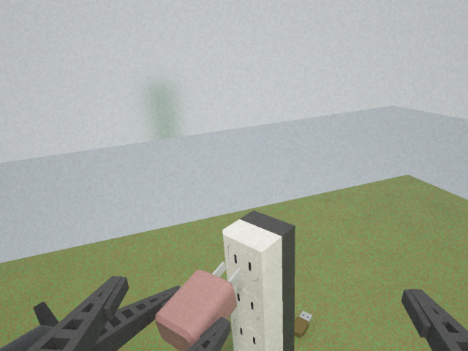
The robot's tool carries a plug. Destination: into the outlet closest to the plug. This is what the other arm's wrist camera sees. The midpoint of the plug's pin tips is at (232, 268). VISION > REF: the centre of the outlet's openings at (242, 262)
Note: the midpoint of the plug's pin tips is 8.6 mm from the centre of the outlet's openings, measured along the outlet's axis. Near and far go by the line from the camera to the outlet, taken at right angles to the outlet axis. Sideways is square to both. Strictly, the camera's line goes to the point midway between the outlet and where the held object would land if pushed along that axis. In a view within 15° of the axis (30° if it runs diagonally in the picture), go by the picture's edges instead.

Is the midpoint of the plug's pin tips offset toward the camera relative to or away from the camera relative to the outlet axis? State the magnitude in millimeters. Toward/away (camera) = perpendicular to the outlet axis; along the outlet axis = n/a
away, 0.3 mm

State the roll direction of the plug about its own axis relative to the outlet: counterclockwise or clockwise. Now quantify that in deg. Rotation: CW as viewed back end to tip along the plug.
0°

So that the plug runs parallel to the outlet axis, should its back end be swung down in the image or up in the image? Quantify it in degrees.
up, 11°

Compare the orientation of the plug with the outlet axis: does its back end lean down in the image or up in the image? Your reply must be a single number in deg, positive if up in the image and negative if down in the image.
-11

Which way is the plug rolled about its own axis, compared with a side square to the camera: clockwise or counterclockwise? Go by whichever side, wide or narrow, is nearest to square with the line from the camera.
counterclockwise
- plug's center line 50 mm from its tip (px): (181, 330)
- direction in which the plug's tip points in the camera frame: [0.56, -0.46, 0.69]
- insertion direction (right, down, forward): [0.68, -0.32, 0.66]
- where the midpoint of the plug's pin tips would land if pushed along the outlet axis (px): (241, 261)
